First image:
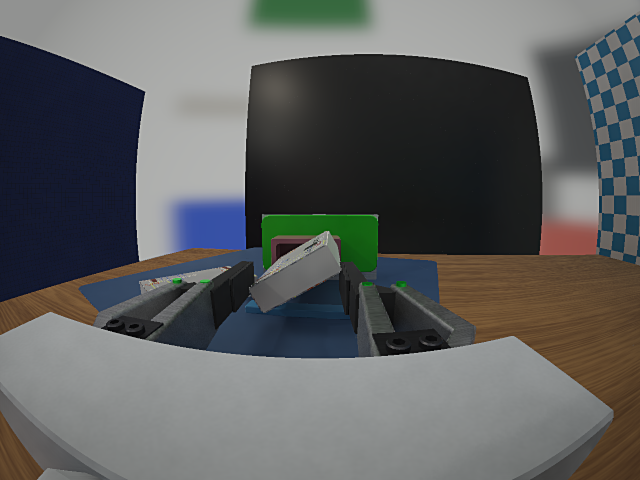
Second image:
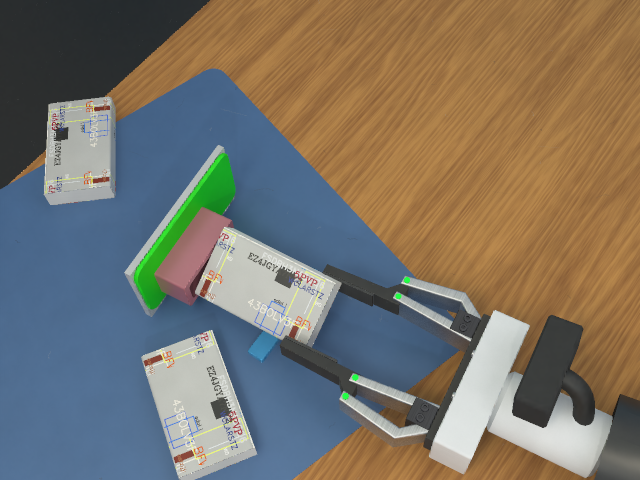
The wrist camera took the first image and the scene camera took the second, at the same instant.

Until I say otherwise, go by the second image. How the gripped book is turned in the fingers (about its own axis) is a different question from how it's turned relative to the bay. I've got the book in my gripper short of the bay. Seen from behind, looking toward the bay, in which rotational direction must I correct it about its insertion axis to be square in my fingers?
Clockwise
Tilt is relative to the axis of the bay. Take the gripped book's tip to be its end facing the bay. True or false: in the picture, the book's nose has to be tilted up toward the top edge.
False
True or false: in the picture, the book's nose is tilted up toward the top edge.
True
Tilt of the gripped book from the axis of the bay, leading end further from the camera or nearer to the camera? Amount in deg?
0.7° further
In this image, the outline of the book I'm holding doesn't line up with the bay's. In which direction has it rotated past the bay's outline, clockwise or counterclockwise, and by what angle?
Counterclockwise, 30.4°.
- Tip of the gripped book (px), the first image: [307, 252]
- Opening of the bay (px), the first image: [305, 254]
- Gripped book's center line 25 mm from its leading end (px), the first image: [305, 257]
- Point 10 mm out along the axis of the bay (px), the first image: [305, 256]
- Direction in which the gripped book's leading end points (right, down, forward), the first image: [0.04, -0.12, 0.99]
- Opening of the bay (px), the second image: [211, 263]
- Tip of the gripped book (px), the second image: [213, 260]
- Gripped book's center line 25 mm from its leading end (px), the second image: [240, 274]
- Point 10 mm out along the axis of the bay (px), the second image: [222, 268]
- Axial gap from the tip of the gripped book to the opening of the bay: 1.0 mm
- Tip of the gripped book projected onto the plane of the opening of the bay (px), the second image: [212, 260]
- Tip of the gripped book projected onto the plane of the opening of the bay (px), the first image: [307, 252]
